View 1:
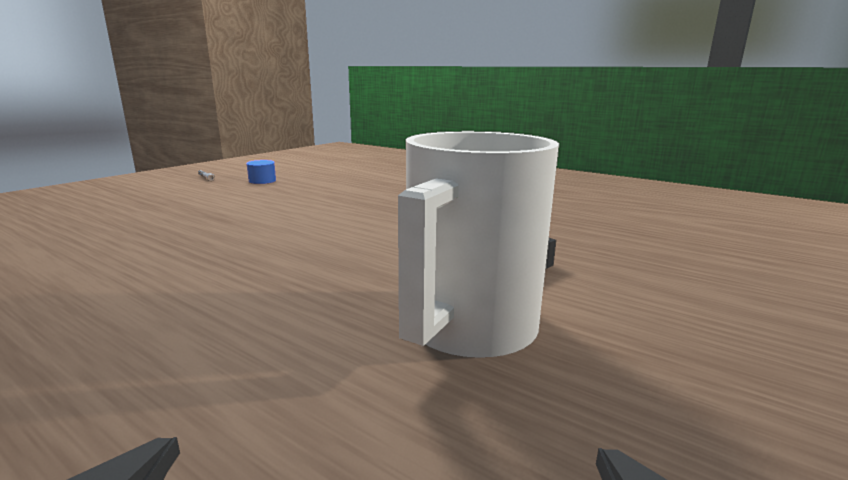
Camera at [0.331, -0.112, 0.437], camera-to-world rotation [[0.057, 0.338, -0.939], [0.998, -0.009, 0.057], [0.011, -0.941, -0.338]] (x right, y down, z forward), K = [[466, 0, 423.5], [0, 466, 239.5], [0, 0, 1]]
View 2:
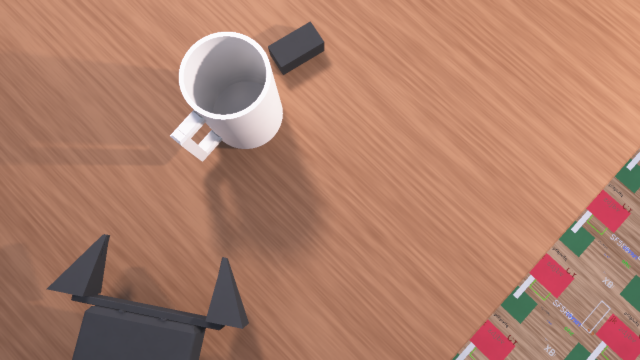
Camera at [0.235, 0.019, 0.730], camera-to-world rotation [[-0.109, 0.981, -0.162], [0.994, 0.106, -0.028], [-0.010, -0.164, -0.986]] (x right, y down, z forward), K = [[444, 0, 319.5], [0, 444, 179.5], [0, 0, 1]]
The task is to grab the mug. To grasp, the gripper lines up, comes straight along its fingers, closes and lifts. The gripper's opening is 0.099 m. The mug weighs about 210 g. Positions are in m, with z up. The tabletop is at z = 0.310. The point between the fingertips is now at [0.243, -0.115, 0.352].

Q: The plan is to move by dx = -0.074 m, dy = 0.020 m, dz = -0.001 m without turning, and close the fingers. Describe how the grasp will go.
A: The fingers miss it, and close on air.

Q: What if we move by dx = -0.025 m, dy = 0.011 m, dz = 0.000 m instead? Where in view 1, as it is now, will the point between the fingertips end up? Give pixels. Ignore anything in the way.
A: [427, 383]
